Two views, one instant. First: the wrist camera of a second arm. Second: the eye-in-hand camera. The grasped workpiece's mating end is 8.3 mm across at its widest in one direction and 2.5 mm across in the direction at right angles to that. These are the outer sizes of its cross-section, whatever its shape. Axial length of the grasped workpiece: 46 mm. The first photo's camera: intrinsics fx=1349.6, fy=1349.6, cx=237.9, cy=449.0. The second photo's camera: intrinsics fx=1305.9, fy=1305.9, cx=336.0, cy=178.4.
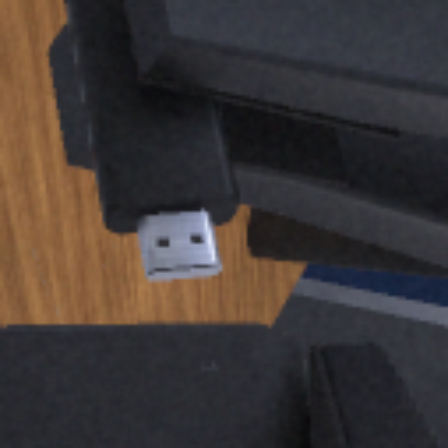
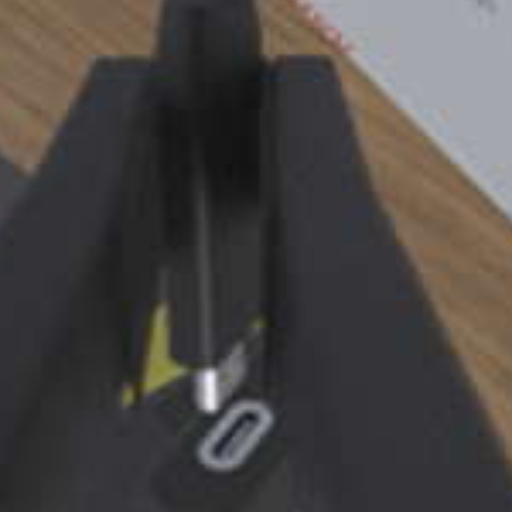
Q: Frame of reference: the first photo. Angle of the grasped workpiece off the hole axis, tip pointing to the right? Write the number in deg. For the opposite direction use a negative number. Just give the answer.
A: 9.1
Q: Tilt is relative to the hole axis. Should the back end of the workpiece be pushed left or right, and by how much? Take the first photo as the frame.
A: Right, 9.1°
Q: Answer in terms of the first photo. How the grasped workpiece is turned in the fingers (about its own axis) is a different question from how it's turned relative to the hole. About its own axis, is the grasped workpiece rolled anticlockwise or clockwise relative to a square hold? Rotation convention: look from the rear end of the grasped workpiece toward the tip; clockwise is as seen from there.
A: clockwise
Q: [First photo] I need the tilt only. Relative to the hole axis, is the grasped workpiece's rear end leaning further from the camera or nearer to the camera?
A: nearer
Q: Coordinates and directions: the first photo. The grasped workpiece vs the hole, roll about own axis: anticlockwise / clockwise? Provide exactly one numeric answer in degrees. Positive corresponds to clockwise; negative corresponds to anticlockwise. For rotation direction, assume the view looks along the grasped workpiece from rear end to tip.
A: -6.8
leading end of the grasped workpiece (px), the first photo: [184, 274]
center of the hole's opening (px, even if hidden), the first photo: [161, 349]
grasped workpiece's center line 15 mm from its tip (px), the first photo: [160, 154]
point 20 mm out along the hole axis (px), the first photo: [160, 192]
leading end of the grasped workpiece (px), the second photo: [220, 391]
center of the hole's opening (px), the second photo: [236, 434]
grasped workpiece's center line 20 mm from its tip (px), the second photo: [215, 228]
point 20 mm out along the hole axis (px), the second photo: [232, 303]
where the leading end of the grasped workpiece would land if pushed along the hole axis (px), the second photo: [223, 448]
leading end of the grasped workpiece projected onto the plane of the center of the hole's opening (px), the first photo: [185, 347]
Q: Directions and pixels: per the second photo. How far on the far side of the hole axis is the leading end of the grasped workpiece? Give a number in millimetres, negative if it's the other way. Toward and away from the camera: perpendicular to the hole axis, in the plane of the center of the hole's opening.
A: -1.9
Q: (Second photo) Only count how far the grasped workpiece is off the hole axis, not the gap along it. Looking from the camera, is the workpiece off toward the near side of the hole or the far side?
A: Near side
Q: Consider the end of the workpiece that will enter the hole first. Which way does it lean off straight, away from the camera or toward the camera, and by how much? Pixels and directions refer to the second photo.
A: Toward the camera, 10.8°
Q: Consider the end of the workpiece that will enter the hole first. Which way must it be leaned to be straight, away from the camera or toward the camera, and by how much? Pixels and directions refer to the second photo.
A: Away from the camera, 10.8°
